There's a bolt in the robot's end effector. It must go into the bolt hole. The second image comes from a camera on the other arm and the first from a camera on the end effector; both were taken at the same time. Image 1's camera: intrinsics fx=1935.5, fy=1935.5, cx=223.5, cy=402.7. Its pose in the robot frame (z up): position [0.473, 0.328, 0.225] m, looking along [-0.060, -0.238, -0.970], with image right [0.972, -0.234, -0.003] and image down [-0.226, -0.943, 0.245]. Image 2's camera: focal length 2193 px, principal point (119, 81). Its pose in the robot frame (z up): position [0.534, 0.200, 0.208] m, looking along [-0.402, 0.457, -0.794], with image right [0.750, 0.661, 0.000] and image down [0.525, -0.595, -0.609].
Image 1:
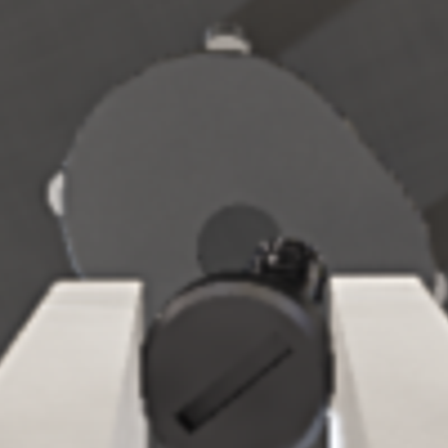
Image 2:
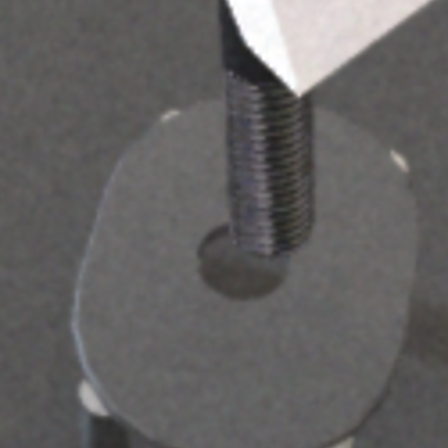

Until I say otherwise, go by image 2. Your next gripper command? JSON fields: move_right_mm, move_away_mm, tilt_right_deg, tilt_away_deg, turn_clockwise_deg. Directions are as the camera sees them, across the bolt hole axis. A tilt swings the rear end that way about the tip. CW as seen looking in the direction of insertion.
{"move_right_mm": -2.4, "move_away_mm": 3.8, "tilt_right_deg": 5, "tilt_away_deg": -5, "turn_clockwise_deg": 0}
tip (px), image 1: (287, 275)
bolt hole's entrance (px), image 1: (240, 248)
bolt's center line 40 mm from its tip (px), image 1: (240, 368)
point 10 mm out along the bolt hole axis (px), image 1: (241, 265)
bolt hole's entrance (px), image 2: (243, 260)
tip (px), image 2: (271, 227)
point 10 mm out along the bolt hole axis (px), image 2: (247, 202)
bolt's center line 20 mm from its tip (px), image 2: (267, 79)
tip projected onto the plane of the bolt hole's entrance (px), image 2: (265, 296)
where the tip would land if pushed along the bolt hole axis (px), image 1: (283, 255)

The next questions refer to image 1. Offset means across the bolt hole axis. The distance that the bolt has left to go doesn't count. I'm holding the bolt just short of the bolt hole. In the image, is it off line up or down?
down

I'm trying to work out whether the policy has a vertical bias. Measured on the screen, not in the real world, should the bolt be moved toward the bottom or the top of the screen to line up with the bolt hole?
Top
